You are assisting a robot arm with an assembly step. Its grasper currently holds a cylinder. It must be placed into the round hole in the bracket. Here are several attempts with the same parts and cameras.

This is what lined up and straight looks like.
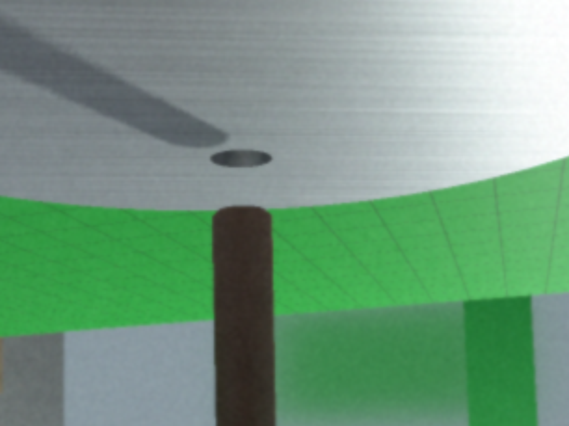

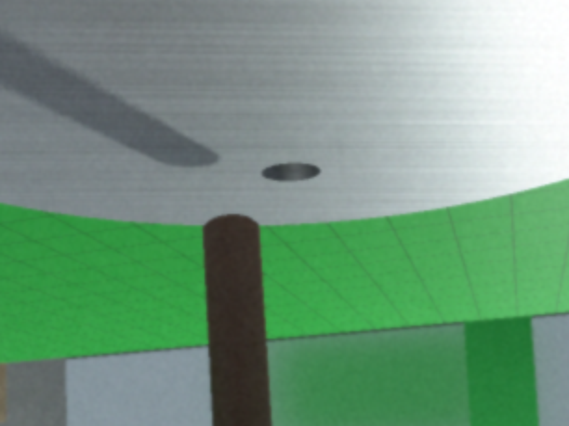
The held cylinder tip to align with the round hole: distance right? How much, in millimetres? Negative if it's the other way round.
9.1
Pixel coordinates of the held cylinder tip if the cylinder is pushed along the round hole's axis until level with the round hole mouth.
(229, 177)

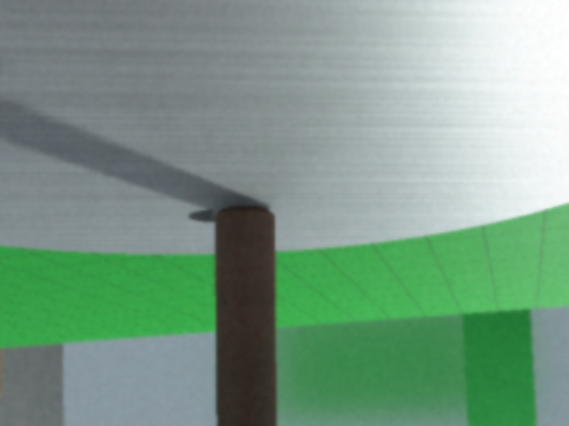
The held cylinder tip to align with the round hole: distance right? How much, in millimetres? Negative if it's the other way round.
-3.9
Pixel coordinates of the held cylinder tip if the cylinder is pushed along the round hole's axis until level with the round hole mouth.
(245, 209)

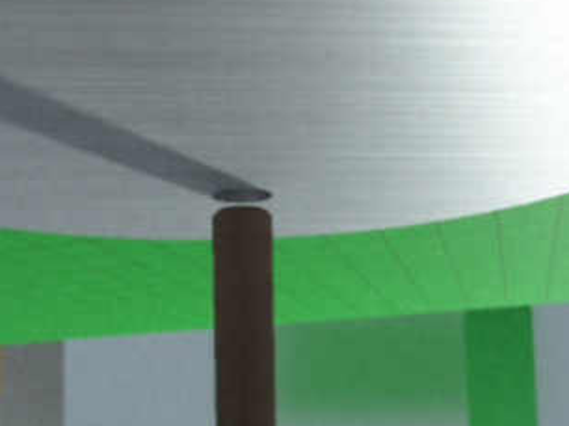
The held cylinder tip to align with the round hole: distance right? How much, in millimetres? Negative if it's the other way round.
0.0
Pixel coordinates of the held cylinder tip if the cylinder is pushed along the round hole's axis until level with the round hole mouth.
(241, 195)

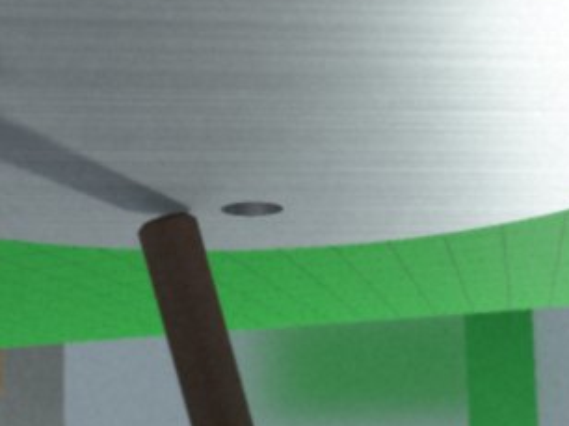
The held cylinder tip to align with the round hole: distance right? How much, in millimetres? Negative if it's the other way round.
12.0
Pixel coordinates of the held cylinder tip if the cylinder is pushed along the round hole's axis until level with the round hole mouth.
(165, 211)

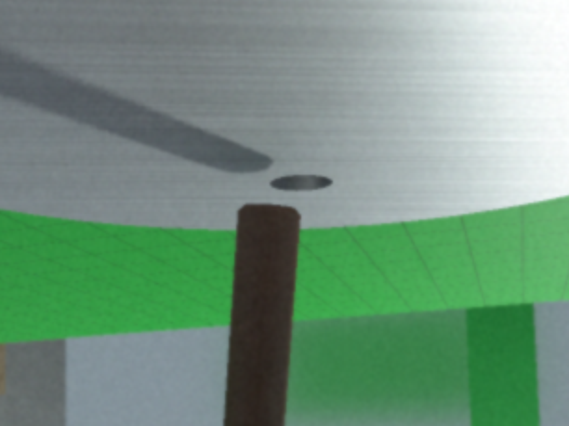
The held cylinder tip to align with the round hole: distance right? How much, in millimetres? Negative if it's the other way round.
4.3
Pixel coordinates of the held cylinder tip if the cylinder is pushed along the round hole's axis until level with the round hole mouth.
(269, 175)

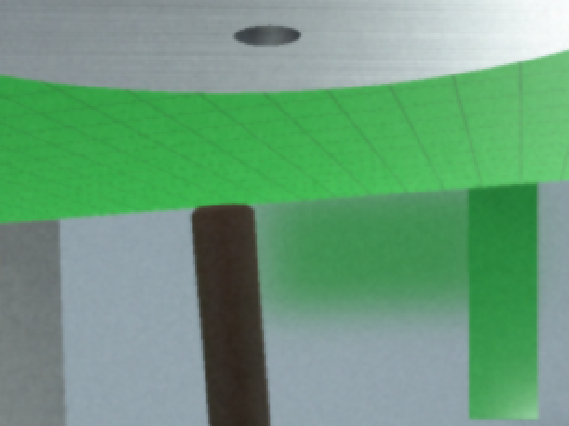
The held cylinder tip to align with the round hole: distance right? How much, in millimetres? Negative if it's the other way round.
6.4
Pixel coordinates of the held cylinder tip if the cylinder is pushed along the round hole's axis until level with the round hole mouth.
(218, 36)

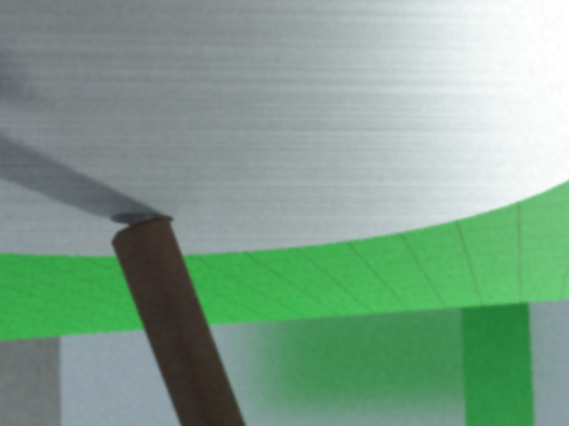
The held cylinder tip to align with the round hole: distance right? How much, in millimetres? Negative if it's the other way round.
0.5
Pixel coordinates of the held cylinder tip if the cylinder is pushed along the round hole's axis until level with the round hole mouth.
(138, 217)
